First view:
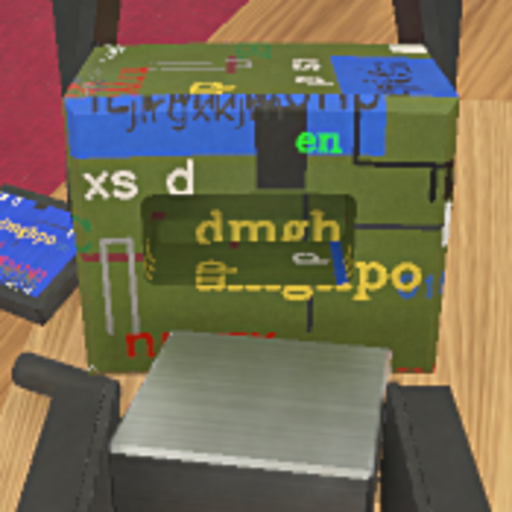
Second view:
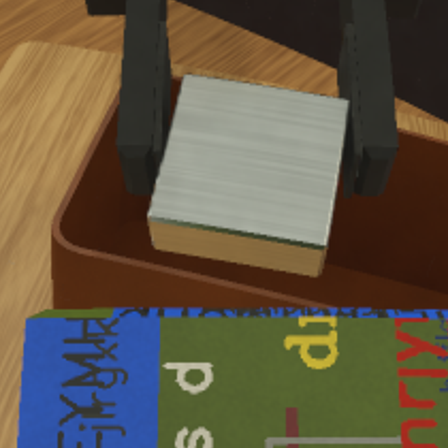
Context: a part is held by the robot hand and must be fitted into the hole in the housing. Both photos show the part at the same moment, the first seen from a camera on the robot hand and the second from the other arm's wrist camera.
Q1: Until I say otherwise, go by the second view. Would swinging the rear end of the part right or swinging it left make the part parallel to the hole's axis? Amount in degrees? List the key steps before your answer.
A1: Leading end at [235, 249]
30 mm back along its center line: [266, 104]
If it were straight, that would be at [235, 105]
The difference has a component of 30.7 px right
At about 5.45 px/mm, that's 30.7 / 5.45 = 5.6 mm
Its rear end leans asin(5.6 / 30) = 11° that way, so its leading end points left
Answer: left, 11°

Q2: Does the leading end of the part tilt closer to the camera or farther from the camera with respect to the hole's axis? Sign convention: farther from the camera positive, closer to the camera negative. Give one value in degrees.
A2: 2

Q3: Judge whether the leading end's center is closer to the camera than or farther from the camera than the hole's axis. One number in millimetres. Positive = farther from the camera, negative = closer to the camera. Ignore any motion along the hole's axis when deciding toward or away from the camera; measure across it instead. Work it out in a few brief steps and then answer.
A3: The second view: leading end at [235, 249], hole at [263, 360]
The first view: leading end at [279, 378], hole at [248, 240]
Let g be the gap along the axis, d the offset away from the second view's camera, and s the offset to the right in the second view
s ≈ -4.3 mm
In the second view it looks 18.9 mm out along the axis: 0.94 g - 0.33 d - 0.01 s = 18.9
In the first view it looks 19.0 mm out along the axis: 0.4 g + 0.92 d - 0.01 s = 19.0
Solving: g = 23.7 mm, d = 10.3 mm
Answer: 10.3
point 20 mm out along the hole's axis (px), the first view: [248, 299]
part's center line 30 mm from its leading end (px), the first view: [236, 506]
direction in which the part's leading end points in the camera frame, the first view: [0.19, -0.54, 0.82]
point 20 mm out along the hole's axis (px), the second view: [262, 241]
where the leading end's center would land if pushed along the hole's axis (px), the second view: [235, 381]
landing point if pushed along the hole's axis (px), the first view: [275, 300]

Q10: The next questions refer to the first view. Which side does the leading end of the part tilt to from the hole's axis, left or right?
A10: right

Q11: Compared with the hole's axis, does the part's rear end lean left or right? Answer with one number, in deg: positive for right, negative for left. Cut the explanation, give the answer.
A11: -11
